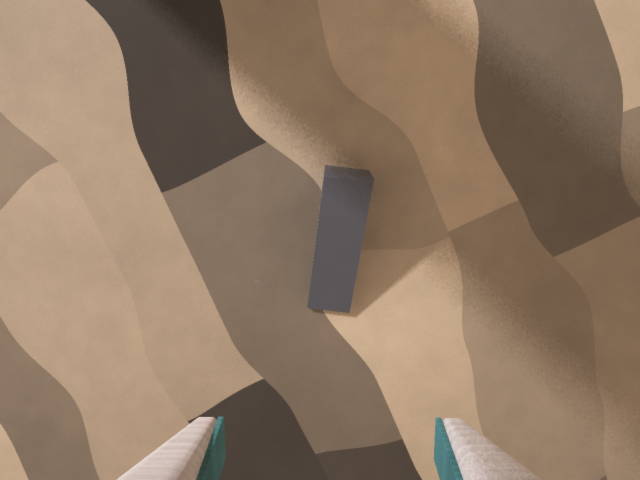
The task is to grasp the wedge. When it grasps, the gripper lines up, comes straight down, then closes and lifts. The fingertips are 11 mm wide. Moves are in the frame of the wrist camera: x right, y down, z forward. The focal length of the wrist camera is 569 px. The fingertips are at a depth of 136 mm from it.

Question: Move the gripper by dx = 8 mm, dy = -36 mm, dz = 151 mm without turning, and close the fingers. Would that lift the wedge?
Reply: Yes.

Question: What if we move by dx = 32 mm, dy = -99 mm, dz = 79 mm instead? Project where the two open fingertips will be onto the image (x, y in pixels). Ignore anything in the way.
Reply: [343, 103] and [475, 103]

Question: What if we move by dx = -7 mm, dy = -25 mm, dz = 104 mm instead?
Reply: [248, 291] and [367, 291]

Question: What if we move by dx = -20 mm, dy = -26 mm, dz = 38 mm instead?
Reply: [180, 308] and [343, 308]

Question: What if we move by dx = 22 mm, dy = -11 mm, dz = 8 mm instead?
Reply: [318, 384] and [516, 385]

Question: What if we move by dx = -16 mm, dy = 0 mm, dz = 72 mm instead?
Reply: [213, 369] and [350, 370]

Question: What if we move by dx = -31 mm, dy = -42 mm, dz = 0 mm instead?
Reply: [94, 262] and [303, 262]
